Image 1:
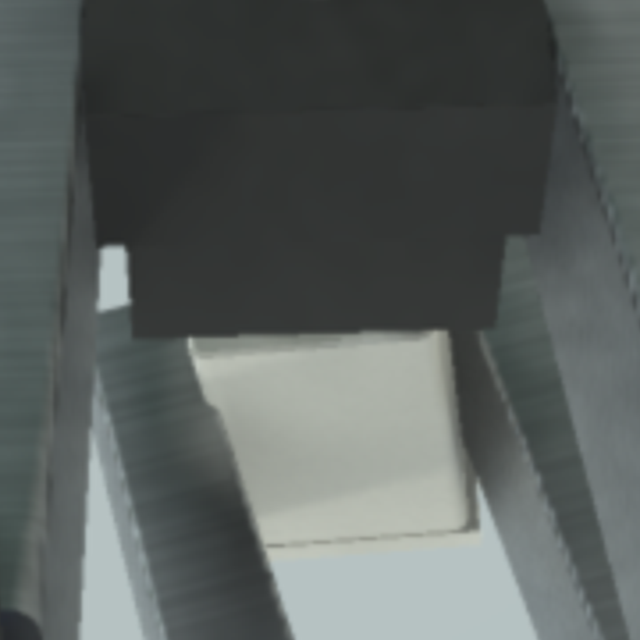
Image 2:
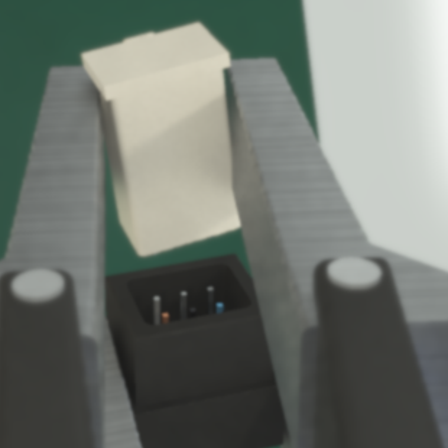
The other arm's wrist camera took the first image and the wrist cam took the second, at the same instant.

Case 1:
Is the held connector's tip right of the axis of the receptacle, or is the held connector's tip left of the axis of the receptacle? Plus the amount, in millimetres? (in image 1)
Right, 0.2 mm
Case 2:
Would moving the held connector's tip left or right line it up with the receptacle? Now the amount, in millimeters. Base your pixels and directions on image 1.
Left, 0.2 mm
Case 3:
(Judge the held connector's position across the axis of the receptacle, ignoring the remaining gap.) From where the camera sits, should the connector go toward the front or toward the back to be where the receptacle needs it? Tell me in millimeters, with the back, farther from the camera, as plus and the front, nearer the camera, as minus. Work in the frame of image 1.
-3.1 mm
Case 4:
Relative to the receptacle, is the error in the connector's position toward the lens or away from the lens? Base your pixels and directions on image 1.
Away from the lens
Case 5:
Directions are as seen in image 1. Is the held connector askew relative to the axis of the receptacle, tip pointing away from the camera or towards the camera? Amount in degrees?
Towards, 1°
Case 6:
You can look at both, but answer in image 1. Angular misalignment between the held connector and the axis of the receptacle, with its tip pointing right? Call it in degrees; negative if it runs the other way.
-8
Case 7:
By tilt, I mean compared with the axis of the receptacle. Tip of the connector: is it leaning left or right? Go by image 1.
Left.
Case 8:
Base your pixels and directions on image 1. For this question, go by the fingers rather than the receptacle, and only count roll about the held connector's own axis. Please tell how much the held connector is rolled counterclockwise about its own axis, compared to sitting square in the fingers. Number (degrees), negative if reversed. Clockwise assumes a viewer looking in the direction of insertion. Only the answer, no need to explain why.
16
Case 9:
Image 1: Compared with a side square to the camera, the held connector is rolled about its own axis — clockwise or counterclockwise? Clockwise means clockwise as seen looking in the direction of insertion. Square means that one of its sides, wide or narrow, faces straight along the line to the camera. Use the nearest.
Counterclockwise
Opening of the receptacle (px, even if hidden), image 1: (307, 222)
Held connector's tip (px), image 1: (308, 273)
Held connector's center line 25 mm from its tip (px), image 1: (353, 464)
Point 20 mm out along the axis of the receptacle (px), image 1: (304, 396)
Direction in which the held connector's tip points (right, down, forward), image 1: [-0.16, -0.59, -0.79]
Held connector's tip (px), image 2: (179, 223)
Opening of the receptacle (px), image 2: (188, 293)
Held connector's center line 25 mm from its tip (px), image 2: (156, 70)
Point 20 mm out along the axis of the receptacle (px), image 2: (189, 175)
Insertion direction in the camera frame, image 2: [0.02, 0.89, 0.46]
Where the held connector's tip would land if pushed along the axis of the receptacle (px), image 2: (179, 281)
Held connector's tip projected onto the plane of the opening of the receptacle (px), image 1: (310, 180)
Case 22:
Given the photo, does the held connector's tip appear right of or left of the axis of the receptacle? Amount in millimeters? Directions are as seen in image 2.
Left, 1.3 mm
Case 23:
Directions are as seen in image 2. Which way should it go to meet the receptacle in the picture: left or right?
Right
